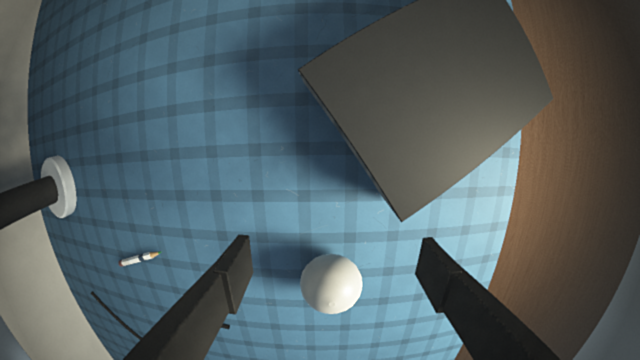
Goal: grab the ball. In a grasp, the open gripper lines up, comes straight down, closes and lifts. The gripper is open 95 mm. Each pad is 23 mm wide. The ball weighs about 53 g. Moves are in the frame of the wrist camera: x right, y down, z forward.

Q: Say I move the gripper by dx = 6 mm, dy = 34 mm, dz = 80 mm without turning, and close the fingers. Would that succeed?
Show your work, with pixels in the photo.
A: Open fingertips: [284, 264] and [388, 265]
Their height above the table: 20 mm
Way in: clear.
The fingers overlap it by 34 mm from their tips.
Width at the pads: 53 mm
Once gripped, the pads press on it about 10° from head-on.
Weight: about 53 g
Center of mass: [331, 283], 16 mm horizontally from the middle of where it's gripped
The pads can hold that.
Answer: Yes.

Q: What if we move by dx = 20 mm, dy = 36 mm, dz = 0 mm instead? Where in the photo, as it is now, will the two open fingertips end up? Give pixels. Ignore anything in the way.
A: [289, 312] and [440, 306]

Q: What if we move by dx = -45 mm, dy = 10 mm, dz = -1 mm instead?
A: [183, 265] and [340, 278]

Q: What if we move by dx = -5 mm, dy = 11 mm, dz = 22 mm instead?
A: [254, 260] and [398, 262]

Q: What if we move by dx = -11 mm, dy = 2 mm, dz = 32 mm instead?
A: [249, 243] and [386, 247]
